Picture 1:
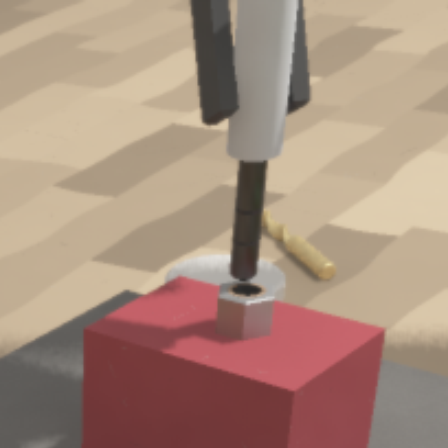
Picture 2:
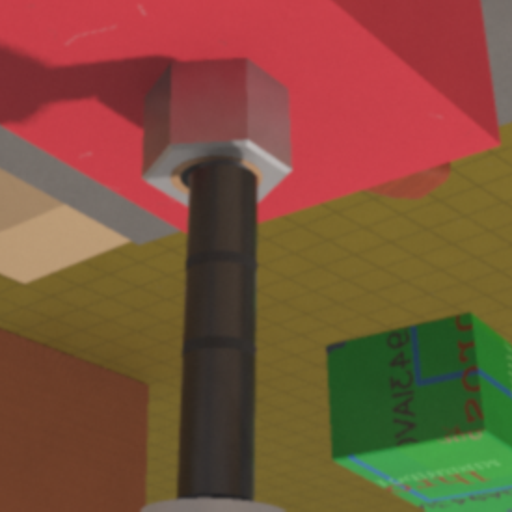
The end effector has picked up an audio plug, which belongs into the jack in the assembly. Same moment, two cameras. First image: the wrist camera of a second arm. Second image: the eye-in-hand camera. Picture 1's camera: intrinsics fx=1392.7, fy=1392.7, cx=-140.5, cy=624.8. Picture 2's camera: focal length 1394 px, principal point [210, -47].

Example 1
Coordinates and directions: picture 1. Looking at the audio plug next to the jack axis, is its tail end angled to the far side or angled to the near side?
near side

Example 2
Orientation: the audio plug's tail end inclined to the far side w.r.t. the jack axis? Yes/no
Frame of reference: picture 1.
no

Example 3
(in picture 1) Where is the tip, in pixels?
[242, 276]

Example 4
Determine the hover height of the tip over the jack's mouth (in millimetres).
1.5 mm

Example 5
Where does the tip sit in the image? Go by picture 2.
[223, 169]

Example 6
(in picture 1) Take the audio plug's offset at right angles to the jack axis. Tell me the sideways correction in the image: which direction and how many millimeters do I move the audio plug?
Right, 1.2 mm

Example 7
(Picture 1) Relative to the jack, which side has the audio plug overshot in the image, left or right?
Left

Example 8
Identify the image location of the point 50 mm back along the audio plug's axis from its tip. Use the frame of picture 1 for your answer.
[262, 57]

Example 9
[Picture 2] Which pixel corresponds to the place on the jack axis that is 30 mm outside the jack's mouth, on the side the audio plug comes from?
[217, 503]

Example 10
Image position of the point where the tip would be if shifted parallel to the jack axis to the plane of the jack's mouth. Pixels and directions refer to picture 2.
[223, 154]

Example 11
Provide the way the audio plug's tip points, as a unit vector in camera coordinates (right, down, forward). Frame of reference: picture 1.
[0.09, 0.76, 0.64]

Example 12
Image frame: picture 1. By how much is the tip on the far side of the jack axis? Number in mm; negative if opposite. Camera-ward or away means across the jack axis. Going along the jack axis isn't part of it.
4.5

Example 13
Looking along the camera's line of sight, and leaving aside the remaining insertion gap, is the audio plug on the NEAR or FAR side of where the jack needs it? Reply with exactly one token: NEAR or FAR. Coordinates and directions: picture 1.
FAR

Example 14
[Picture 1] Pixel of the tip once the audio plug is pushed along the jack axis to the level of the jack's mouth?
[242, 282]

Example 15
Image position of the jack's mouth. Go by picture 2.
[216, 177]

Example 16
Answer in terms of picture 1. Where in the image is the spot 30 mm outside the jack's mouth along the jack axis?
[258, 160]

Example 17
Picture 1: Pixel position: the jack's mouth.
[246, 290]

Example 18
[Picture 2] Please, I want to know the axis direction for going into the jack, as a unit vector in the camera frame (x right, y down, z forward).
[0.00, -0.80, 0.60]

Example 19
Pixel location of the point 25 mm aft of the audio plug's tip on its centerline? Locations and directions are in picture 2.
[216, 449]

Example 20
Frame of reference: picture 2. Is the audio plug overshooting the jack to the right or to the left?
right

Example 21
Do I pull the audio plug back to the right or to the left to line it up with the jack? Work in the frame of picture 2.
left
